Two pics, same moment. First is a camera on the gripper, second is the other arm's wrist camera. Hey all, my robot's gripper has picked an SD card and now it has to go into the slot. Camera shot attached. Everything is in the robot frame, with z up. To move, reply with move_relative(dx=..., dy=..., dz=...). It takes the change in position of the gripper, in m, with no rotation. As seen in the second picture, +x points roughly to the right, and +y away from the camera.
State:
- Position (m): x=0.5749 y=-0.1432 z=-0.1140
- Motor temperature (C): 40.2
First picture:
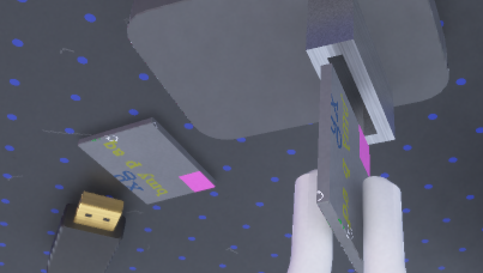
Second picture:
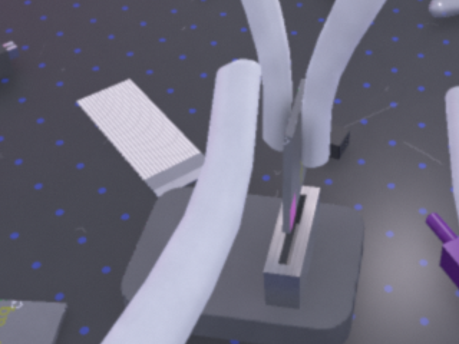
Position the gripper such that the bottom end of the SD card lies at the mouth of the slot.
move_relative(dx=0.0000, dy=-0.0041, dz=-0.0059)

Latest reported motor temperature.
40.2 C
